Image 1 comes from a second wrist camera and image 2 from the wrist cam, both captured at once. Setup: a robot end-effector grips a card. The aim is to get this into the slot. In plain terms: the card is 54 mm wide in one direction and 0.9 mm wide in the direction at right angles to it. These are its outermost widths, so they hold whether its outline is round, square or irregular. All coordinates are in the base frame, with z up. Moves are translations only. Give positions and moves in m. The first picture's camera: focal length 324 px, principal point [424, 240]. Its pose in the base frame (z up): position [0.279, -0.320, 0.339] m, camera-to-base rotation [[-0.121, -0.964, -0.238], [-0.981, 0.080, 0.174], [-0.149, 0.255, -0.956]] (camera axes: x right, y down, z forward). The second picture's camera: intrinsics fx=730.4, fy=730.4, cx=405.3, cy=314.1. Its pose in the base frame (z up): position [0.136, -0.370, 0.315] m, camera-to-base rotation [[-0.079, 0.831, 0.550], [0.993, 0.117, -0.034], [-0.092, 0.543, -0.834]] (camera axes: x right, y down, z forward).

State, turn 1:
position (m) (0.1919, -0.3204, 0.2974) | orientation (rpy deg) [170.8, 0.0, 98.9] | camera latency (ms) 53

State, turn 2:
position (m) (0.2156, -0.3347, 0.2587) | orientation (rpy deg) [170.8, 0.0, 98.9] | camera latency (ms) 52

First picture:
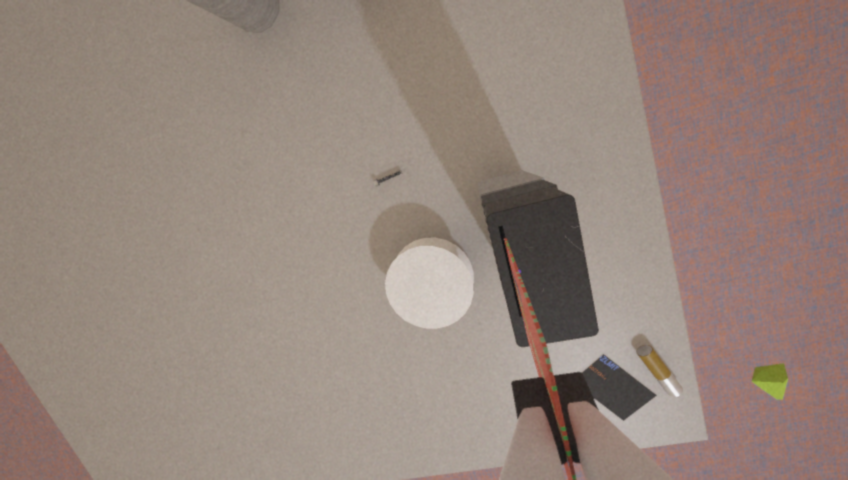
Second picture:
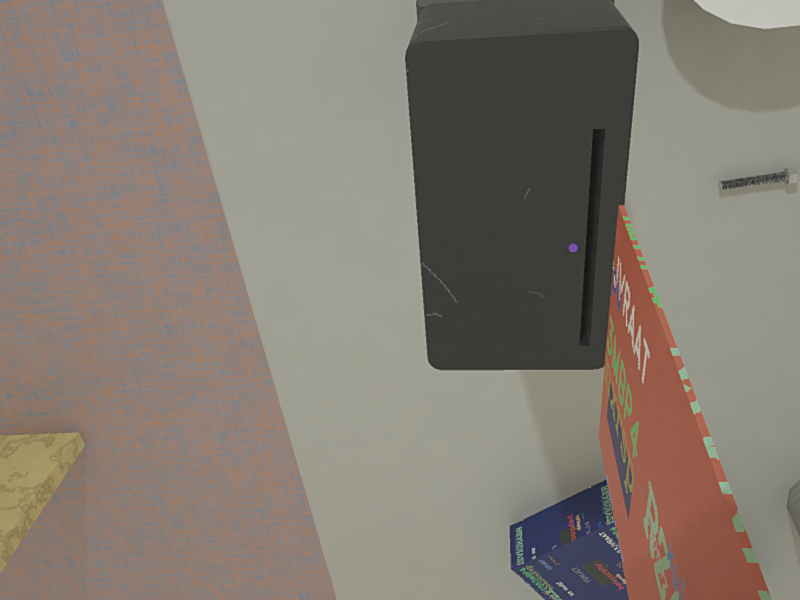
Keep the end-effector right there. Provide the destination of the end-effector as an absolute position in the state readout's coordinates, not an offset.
(0.2156, -0.3347, 0.2587)
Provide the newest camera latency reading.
52 ms
